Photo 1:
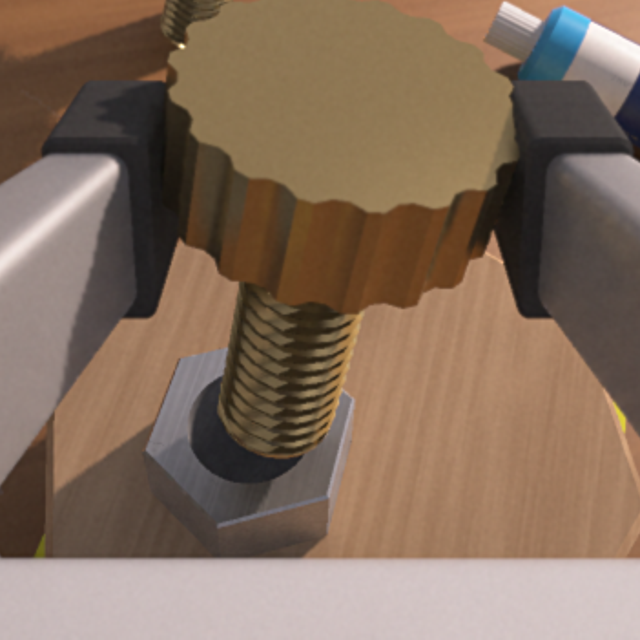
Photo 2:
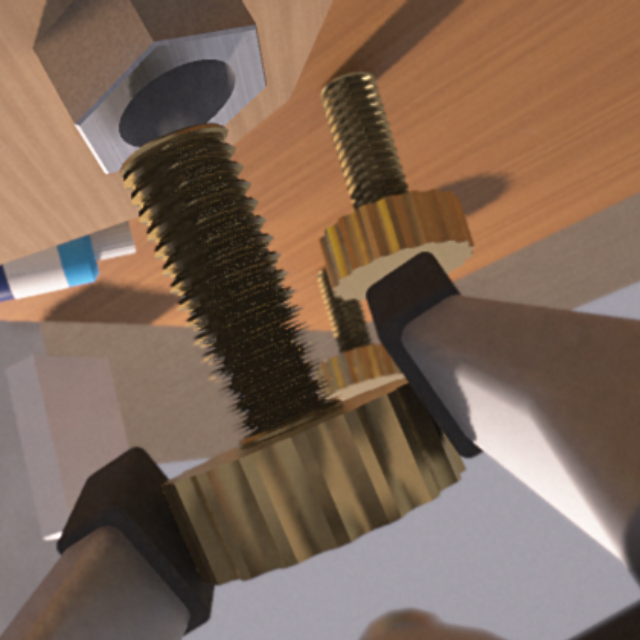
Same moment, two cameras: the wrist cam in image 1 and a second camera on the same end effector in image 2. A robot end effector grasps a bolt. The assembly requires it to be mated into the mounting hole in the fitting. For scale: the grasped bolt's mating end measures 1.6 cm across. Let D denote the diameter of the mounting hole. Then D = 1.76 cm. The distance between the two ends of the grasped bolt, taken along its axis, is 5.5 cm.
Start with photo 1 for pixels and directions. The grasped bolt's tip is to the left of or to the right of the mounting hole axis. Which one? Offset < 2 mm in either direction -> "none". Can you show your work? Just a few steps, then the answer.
Tip at x=275, y=411, mounting hole at x=250, y=424
Gap along the axis ≈ 5.0 mm
Pushed straight in, it lands at x=275, y=429
Its miss has a component of 25.0 px right
Scale that way ≈ 7.23 px/mm
Offset = 25.0 / 7.23 = 3.5 mm
Final answer: right

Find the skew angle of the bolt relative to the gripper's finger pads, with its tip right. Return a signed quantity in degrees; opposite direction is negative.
-10

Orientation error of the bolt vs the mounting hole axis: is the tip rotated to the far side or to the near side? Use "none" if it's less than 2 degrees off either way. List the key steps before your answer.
Tip at x=275, y=411
50 mm back along its center line: x=341, y=122
If it were straight, that would be at x=270, y=173
The difference has a component of 56.5 px to the far side
At about 7.16 px/mm, that's 56.5 / 7.16 = 7.9 mm
Its back end leans asin(7.9 / 50) = 9° that way, so its tip points to the near side
Final answer: near side

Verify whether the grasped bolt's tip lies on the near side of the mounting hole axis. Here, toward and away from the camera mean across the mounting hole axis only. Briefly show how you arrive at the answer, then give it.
Photo 1: tip at x=275, y=411, mounting hole at x=250, y=424
Photo 2: tip at x=171, y=148, mounting hole at x=178, y=105
Let g be the gap along the axis, d the offset away from photo 1's camera, and s the offset to the right in photo 1
s ≈ 3.5 mm
In photo 1 it looks 1.3 mm out along the axis: 0.47 g + 0.88 d - 0.02 s = 1.3
In photo 2 it looks 4.3 mm out along the axis: 0.88 g + 0.46 d + 0.11 s = 4.3
Solving: g = 5.0 mm, d = -1.1 mm
Final answer: yes

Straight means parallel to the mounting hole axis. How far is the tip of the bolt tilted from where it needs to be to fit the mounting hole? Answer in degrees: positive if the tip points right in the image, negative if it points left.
-9°

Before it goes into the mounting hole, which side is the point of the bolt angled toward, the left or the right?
It's angled toward the left.
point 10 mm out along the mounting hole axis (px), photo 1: x=248, y=387
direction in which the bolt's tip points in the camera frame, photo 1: [-0.18, 0.77, 0.61]
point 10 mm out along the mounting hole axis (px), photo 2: x=213, y=166
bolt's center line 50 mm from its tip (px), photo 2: x=319, y=491
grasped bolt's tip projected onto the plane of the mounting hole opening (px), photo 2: x=154, y=118

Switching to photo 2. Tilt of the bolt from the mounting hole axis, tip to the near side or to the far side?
near side

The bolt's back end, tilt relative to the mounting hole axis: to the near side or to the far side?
far side
